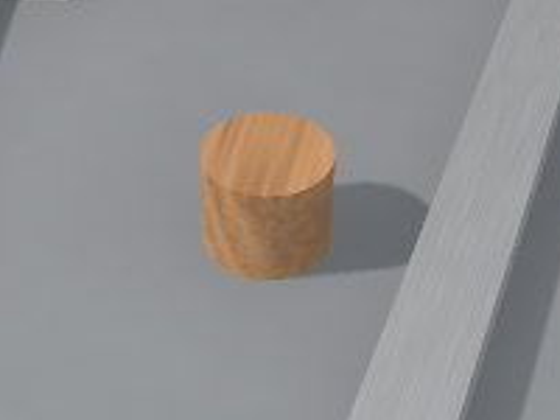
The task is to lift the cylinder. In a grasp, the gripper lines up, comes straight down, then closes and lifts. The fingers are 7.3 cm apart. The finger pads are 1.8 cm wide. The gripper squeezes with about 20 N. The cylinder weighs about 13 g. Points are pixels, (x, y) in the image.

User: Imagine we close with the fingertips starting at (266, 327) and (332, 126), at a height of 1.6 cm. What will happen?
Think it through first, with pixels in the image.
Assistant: Way in: clear.
The fingers overlap it by 1.1 cm from their tips.
Width at the pads: 3.1 cm
Once gripped, the pads press on it about 5° from head-on.
Weight: about 13 g
Center of mass: (266, 195), 1.0 cm horizontally from the middle of where it's gripped
The pads can hold that.
Answer: It's held firmly, and lifts cleanly.
